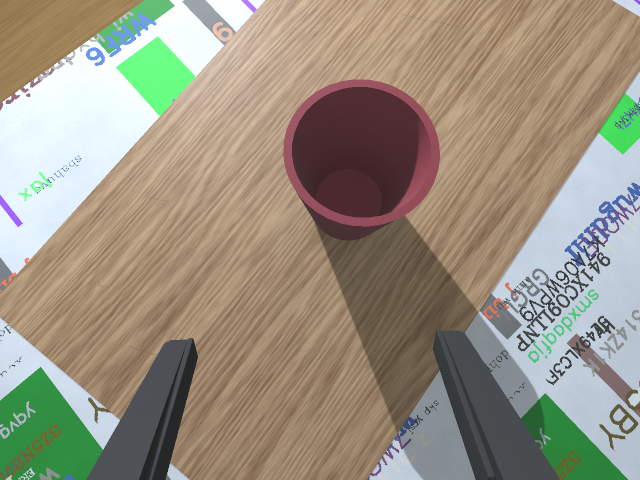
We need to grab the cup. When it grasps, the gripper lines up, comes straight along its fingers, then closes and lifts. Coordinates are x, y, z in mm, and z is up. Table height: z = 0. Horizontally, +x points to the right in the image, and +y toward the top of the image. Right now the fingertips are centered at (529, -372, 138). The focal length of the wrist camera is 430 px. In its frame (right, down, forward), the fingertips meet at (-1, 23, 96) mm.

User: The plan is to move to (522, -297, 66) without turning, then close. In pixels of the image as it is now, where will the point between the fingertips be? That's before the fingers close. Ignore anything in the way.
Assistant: (300, 152)

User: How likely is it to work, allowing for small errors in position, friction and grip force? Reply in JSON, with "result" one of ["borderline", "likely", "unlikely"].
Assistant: {"result": "likely"}
